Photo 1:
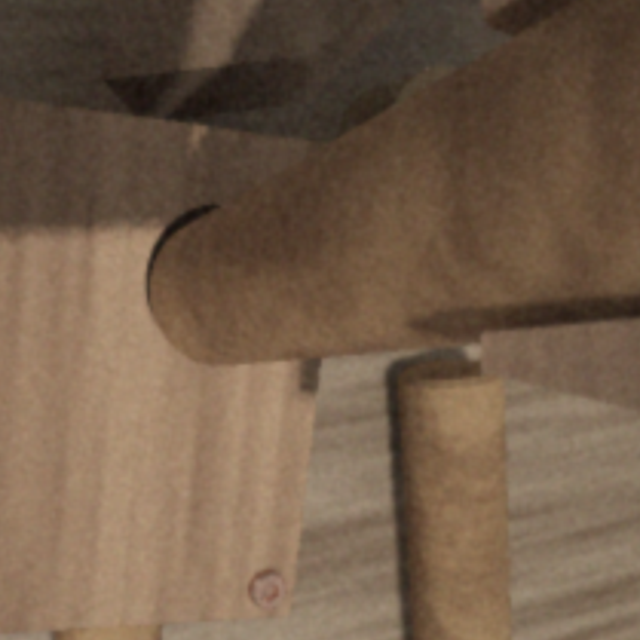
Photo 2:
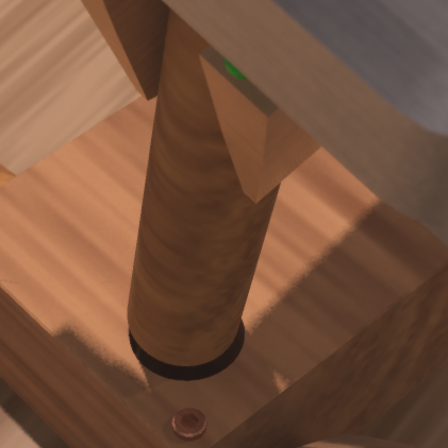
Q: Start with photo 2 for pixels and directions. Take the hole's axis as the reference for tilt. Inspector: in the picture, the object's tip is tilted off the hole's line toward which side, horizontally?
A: Left

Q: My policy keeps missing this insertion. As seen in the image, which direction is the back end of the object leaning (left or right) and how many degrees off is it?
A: Right, 7 degrees

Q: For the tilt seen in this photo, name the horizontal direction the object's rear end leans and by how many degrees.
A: Right, 7°

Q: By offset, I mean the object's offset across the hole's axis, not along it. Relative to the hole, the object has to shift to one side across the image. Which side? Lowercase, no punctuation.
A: right

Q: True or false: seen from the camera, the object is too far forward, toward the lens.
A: False

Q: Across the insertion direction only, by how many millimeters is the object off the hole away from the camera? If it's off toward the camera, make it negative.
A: +1.9 mm

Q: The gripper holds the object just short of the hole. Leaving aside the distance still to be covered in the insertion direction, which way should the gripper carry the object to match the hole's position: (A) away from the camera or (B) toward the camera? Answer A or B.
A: B

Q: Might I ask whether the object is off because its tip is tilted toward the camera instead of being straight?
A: No
